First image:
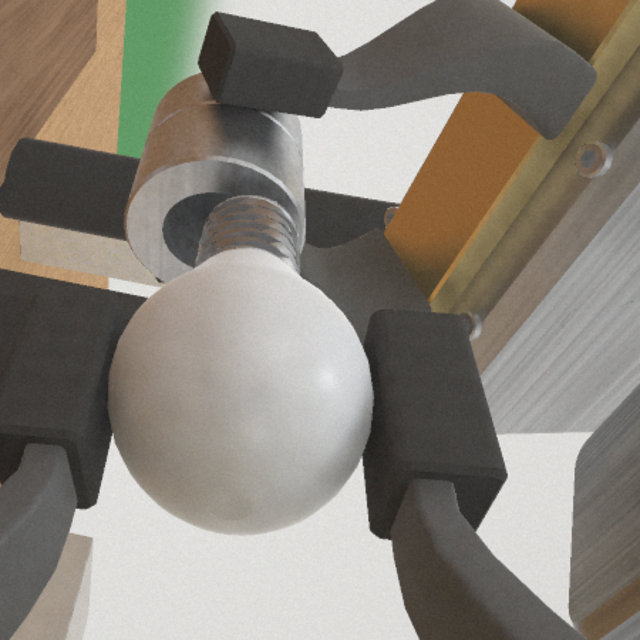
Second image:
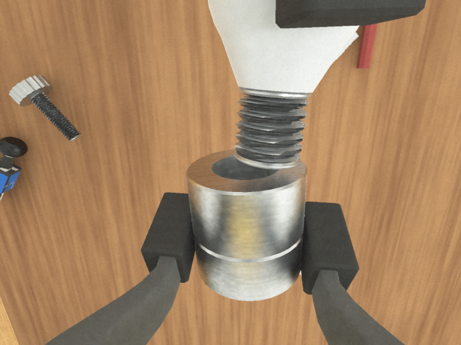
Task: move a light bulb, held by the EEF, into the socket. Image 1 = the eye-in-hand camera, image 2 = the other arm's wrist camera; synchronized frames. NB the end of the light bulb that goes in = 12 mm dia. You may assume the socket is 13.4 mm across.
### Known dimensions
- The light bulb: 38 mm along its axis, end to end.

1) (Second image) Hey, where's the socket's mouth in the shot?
(245, 165)
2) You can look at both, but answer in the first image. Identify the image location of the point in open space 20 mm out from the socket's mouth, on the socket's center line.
(198, 354)
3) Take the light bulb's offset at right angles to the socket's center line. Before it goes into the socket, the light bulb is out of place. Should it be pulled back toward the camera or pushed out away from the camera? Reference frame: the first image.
Pushed out
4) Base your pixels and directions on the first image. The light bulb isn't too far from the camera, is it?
No, it isn't.
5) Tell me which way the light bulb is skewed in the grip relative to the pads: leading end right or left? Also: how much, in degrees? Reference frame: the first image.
0°
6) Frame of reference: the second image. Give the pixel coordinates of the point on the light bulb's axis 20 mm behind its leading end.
(281, 33)
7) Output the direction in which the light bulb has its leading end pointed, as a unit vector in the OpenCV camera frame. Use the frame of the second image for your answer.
[-0.07, 0.93, 0.36]
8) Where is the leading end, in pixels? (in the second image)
(266, 158)
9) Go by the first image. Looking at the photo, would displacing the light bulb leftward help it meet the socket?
Yes
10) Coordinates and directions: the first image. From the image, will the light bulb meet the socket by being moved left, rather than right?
Yes
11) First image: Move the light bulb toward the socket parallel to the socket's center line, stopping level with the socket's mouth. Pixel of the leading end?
(250, 220)
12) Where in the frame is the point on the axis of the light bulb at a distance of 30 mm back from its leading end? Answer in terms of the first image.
(236, 425)
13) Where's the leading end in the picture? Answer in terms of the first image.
(249, 234)
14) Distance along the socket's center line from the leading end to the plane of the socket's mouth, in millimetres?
2.9 mm
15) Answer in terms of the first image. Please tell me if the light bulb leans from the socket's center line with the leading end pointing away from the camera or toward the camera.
away
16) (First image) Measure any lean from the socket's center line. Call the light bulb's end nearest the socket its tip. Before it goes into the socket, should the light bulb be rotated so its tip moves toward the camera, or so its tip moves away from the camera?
It should be rotated so its tip moves toward the camera.
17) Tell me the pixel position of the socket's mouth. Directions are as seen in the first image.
(213, 234)
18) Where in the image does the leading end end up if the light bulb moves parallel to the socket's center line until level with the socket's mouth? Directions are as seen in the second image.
(266, 173)
